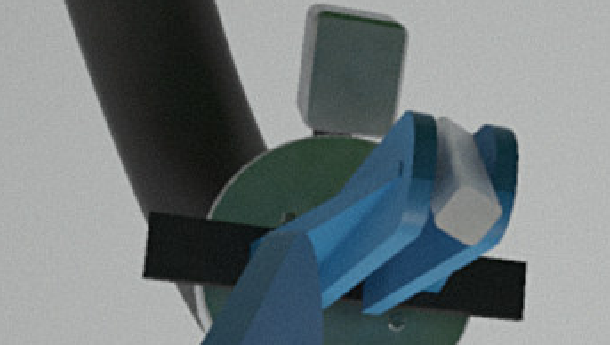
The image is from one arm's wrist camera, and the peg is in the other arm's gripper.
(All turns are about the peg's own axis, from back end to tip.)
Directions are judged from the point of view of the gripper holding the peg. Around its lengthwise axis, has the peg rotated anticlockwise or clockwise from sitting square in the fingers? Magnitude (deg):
anticlockwise, 23.7 degrees

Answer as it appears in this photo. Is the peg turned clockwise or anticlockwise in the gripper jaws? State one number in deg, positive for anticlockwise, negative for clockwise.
-23.7

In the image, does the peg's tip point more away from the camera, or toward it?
toward
